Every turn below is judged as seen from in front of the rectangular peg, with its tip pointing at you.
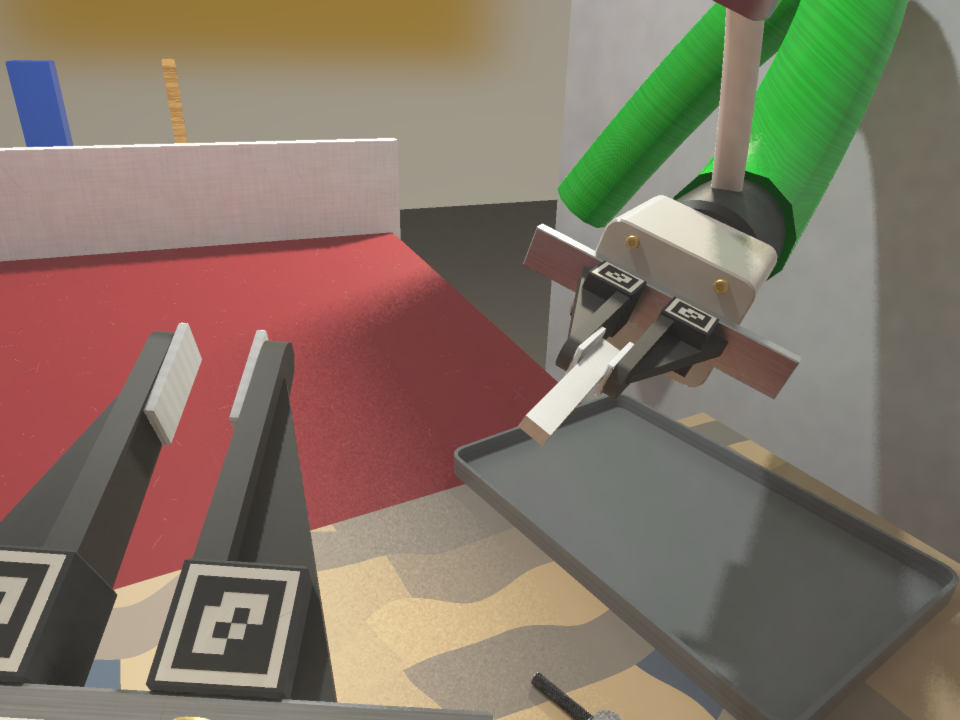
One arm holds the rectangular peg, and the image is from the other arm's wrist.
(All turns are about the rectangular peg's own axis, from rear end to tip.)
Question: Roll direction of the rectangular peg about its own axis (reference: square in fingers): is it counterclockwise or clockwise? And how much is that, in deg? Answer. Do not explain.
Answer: 10° clockwise
